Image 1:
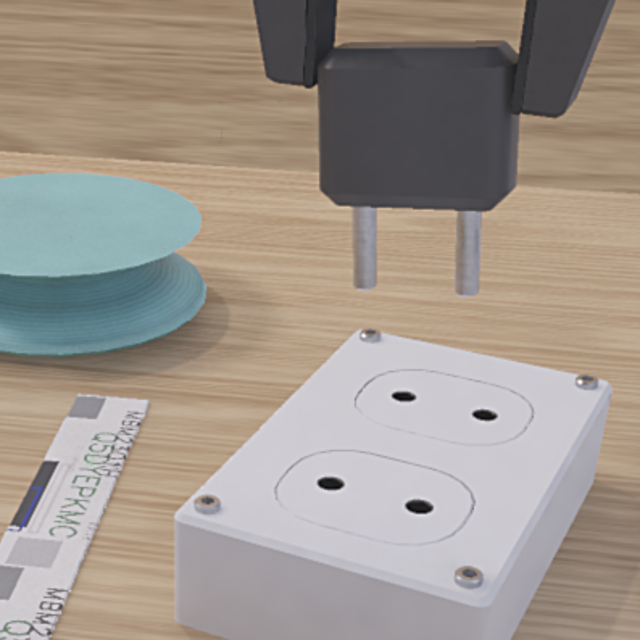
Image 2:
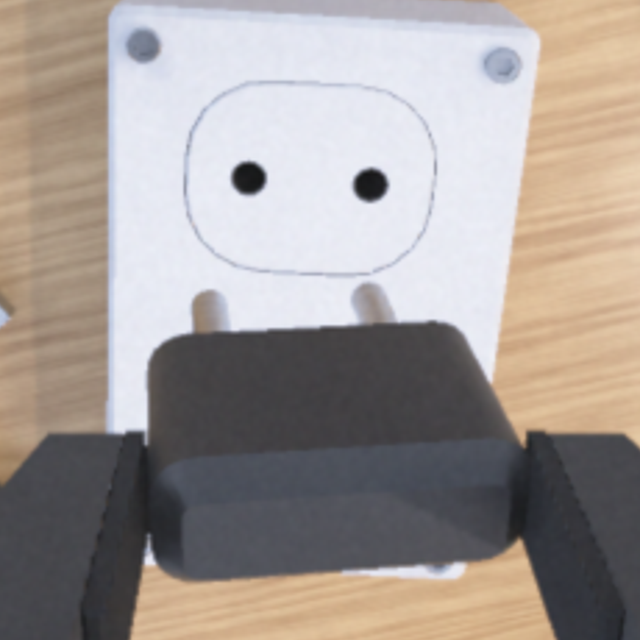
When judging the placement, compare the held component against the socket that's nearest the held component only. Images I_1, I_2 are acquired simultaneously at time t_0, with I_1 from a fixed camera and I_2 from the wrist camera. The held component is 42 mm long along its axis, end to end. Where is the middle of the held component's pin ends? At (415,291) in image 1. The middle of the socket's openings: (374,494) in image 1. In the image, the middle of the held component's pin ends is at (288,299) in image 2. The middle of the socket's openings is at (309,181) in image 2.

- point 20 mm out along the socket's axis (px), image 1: (383,406)
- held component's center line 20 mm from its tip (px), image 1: (416,178)
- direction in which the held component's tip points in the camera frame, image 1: [0.06, 0.88, 0.47]
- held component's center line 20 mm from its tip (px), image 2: (312,392)
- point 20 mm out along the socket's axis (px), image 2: (313,225)
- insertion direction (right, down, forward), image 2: [0.00, -0.36, 0.93]
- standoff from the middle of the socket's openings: 44 mm
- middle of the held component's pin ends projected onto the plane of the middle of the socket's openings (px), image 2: (286,186)
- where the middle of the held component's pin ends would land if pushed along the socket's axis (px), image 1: (393,496)

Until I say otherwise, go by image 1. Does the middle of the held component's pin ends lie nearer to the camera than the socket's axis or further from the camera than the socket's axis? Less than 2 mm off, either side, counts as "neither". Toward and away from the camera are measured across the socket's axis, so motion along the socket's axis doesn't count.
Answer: neither

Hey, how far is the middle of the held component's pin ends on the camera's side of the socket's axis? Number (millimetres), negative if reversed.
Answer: 0

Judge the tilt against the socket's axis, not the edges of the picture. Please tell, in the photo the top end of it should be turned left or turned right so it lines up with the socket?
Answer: right

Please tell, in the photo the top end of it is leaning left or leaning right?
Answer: left

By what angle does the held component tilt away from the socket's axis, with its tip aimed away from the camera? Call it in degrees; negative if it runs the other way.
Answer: -6

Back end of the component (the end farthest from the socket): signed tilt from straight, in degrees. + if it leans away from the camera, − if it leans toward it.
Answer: 6°

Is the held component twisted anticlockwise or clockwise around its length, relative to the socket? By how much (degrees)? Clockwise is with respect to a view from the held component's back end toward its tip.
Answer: anticlockwise, 3 degrees

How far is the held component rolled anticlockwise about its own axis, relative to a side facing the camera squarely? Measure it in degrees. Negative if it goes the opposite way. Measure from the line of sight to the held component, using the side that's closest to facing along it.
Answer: -16
